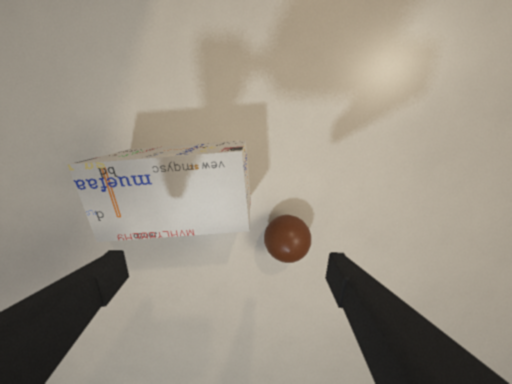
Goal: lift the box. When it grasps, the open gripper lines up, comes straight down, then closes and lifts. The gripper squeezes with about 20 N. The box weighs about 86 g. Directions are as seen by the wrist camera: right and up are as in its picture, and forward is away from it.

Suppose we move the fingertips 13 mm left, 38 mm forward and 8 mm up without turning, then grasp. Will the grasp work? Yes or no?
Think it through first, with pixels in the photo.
Open fingertips: (144, 229) and (285, 231)
Their height above the table: 72 mm
Way in: clear.
Between the pads: nothing. They close 7 mm short of it.
Answer: No
